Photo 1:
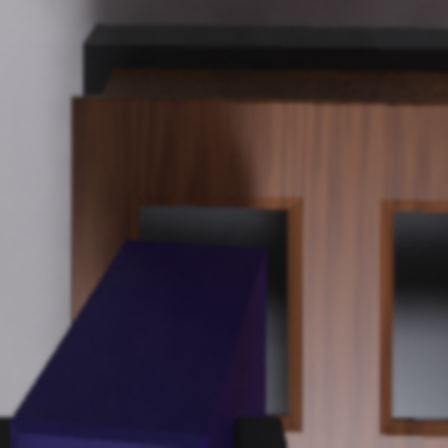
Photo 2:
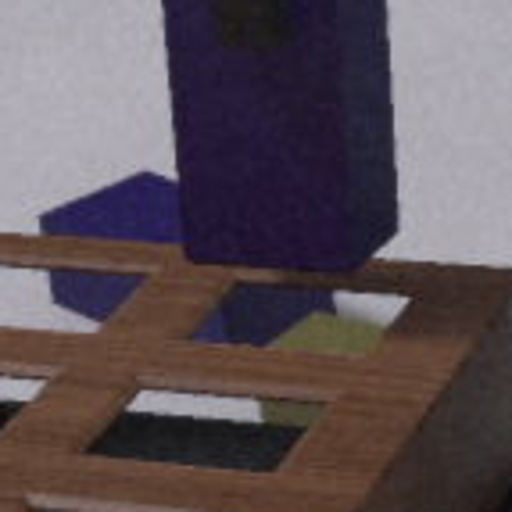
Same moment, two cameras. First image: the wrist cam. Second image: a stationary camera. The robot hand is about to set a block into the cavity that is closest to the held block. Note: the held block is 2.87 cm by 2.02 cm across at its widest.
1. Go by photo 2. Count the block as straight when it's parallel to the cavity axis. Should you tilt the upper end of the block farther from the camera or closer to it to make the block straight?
closer

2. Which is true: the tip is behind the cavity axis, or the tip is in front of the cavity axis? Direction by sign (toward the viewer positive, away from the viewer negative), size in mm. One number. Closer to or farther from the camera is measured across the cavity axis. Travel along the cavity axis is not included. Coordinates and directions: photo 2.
-2

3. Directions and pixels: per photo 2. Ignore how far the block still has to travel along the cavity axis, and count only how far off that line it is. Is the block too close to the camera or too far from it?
Too far

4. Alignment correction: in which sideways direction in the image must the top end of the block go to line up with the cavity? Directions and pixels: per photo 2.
Left

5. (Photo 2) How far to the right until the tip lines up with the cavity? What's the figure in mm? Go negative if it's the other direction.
0

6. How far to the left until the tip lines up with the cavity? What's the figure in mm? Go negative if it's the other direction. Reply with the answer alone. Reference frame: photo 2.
0

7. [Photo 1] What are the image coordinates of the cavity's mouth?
(213, 312)

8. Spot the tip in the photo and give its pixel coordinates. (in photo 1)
(196, 341)

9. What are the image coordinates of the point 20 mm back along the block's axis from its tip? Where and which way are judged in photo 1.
(173, 401)

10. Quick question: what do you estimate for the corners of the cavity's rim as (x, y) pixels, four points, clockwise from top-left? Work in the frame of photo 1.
(137, 207), (289, 210), (289, 419), (137, 414)

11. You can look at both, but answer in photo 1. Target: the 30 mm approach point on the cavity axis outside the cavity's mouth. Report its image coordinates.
(208, 399)

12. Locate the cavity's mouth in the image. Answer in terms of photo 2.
(298, 311)

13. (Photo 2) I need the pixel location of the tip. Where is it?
(293, 251)

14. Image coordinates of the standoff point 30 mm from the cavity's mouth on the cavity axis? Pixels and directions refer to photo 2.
(277, 136)

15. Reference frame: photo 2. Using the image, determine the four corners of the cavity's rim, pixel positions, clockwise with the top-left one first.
(236, 274), (414, 287), (364, 350), (181, 335)

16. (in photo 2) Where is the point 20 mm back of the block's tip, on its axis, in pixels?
(284, 128)

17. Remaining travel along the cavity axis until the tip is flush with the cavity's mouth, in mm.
9 mm

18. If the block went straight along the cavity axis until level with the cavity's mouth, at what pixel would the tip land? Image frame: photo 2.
(299, 305)

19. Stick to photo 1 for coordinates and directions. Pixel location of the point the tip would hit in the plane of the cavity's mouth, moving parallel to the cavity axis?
(198, 316)

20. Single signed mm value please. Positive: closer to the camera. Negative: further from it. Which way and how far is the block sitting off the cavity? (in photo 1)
-1

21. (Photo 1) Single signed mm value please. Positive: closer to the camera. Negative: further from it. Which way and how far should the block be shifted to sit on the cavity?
1
